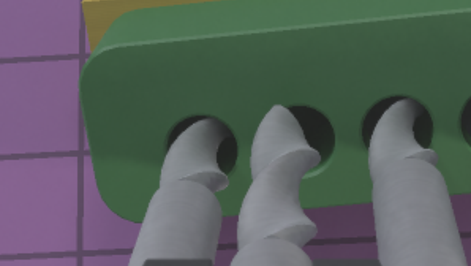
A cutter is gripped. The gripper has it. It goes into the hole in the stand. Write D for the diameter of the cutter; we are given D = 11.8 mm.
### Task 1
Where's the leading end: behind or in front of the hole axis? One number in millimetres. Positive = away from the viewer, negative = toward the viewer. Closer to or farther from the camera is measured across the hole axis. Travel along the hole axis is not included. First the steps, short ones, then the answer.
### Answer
Leading end at (288, 135), hole at (299, 141)
Gap along the axis ≈ 6.9 mm
Pushed straight in, it lands at (289, 123)
Its miss has a component of 17.4 px toward the viewer
Scale that way ≈ 5.34 px/mm
Offset = 17.4 / 5.34 = 3.3 mm
=> -3.3
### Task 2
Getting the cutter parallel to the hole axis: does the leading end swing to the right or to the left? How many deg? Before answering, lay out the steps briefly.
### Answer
Leading end at (288, 135)
50 mm back along its center line: (274, 257)
If it were straight, that would be at (280, 248)
The difference has a component of 5.2 px to the left
At about 7.2 px/mm, that's 5.2 / 7.2 = 0.7 mm
Its rear end leans asin(0.7 / 50) = 1° that way, so its leading end points to the right
=> 1° left
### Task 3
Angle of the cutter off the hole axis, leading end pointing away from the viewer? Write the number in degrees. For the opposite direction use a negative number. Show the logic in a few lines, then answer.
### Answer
If it were straight, the cutter would be seen about 18° from end-on
It's seen about 20° from end-on
Its rear end leans 20 - 18 = 2° away from the viewer, so its leading end points toward the viewer
=> -2
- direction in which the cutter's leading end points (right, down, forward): [0.02, -0.49, 0.87]
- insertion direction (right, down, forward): [0.00, -0.46, 0.89]
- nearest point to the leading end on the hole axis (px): (299, 154)
